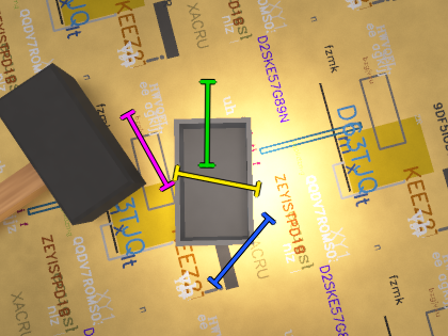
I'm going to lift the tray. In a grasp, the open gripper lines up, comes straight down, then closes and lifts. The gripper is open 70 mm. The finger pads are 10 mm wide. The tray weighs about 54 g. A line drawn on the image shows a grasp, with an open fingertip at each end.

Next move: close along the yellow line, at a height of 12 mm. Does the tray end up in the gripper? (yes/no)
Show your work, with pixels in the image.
Open fingertips: [176, 172] and [257, 189]
Way in: clear.
The fingers overlap it by 24 mm from their tips.
Width at the pads: 64 mm
Once gripped, the pads press on it about 10° from head-on.
Weight: about 54 g
Center of mass: [215, 181], 1 mm horizontally from the middle of where it's gripped
The pads can hold that.
Answer: yes
